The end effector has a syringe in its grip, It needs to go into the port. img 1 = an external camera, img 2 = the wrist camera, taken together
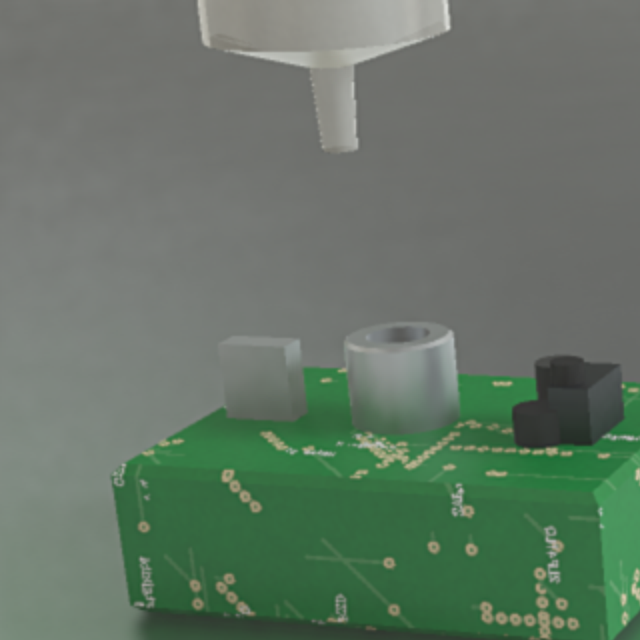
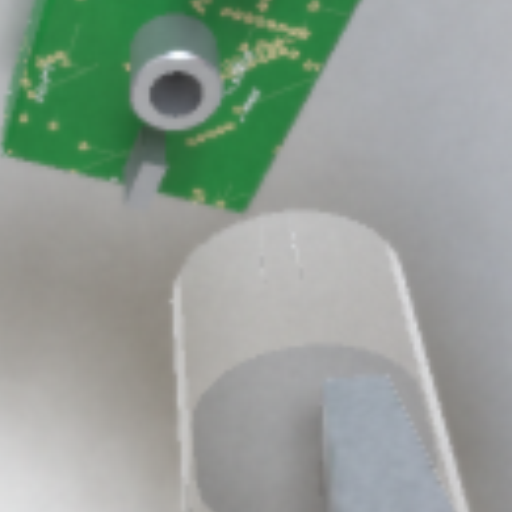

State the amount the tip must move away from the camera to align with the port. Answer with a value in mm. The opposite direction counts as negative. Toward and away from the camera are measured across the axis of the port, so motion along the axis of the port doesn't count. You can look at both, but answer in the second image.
-3.8
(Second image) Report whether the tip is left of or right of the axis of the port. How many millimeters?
9.5 mm right
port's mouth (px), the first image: [398, 334]
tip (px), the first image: [340, 149]
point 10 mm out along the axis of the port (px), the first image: [388, 242]
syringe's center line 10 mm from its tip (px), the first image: [329, 47]
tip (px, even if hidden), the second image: [274, 224]
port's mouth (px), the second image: [176, 94]
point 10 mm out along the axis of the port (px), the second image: [179, 144]
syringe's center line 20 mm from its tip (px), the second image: [296, 361]
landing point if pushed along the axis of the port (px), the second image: [255, 108]
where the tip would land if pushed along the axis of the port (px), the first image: [362, 361]
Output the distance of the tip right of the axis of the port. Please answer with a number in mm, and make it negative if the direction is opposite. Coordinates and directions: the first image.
-3.9
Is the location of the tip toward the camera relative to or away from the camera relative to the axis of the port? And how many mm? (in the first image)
9.4 mm toward
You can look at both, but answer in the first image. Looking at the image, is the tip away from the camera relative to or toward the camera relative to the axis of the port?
toward
